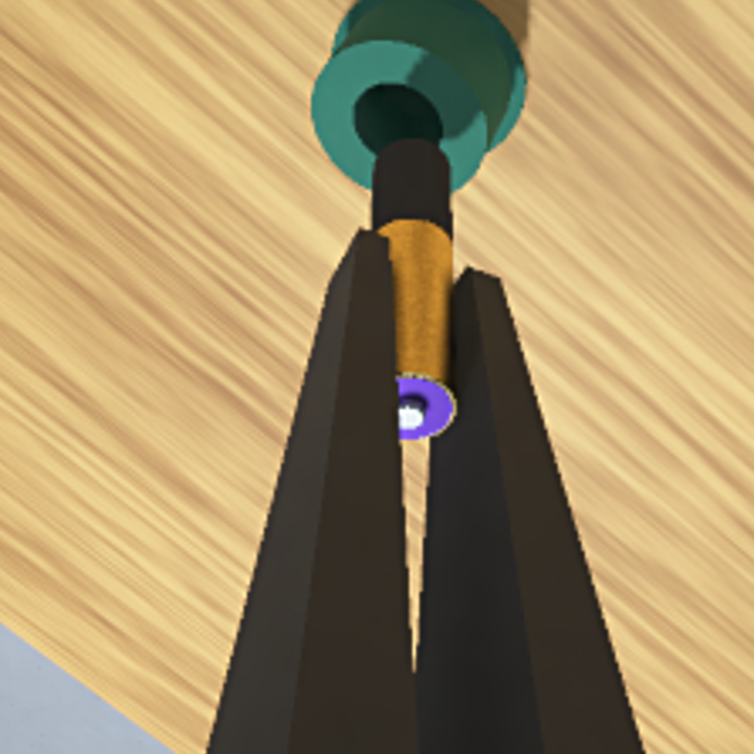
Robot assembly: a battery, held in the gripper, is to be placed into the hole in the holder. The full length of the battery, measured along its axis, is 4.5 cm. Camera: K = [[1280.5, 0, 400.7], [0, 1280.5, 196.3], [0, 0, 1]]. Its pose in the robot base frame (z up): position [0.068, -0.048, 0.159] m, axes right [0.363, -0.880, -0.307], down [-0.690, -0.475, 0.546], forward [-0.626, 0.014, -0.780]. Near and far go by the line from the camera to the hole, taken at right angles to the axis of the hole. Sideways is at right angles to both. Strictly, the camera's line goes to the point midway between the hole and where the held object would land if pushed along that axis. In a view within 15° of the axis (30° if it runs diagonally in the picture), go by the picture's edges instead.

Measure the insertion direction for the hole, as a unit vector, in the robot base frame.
[0.00, 0.00, -1.00]
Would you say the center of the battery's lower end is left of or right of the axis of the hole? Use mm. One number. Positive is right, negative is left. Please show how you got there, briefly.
Leading end at [412, 169], hole at [397, 124]
Gap along the axis ≈ 7.6 mm
Pushed straight in, it lands at [428, 140]
Its miss has a component of 34.8 px right
Scale that way ≈ 7.2 px/mm
Offset = 34.8 / 7.2 = 4.8 mm
Answer: 4.8
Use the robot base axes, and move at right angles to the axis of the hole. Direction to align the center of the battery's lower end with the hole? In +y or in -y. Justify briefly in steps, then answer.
Move right ≈ -4.8 mm, along [-0.05, -1.00, 0.00]
Move away from the camera ≈ 0.4 mm, along [-1.00, 0.05, 0.00]
y: -4.8 × -1.0 + 0.4 × 0.05 = 4.8 mm
Answer: +y
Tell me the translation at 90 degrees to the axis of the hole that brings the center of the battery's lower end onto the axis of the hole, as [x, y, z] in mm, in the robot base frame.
[-0.2, 4.9, 0.0]
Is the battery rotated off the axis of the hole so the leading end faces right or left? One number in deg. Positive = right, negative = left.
-16
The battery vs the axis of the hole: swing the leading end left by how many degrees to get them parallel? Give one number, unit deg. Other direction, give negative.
-16
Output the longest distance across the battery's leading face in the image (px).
75
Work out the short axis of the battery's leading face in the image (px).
61
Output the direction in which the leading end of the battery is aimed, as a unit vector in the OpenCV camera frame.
[0.02, -0.60, 0.80]
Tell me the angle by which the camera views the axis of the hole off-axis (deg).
36
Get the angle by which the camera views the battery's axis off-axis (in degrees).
36
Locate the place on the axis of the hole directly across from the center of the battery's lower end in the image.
[379, 152]
